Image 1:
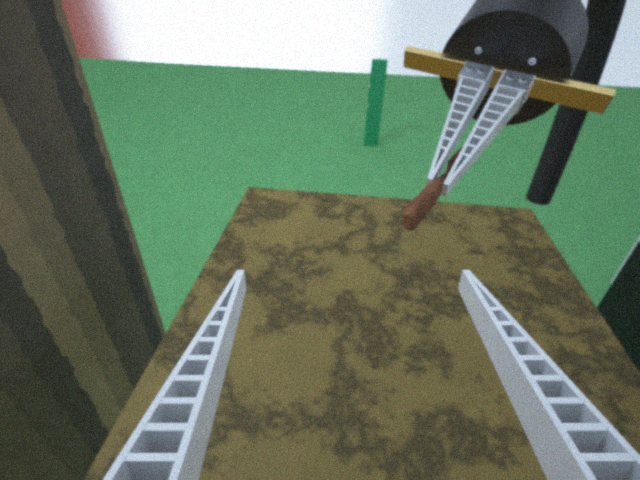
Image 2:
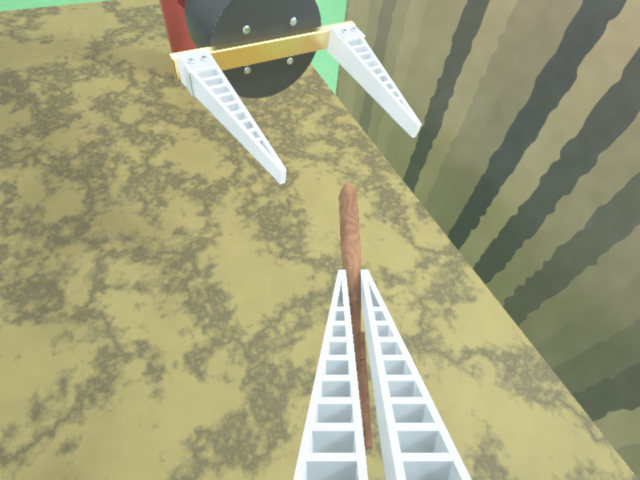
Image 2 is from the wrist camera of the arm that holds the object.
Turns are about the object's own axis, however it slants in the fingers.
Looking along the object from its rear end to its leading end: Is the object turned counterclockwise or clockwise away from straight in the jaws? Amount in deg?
Clockwise, 10°

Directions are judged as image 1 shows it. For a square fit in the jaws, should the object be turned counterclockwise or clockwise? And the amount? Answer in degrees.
Clockwise, 10°

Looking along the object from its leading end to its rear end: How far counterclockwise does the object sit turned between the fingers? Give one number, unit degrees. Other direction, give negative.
10

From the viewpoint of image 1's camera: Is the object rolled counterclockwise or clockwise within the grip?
Counterclockwise
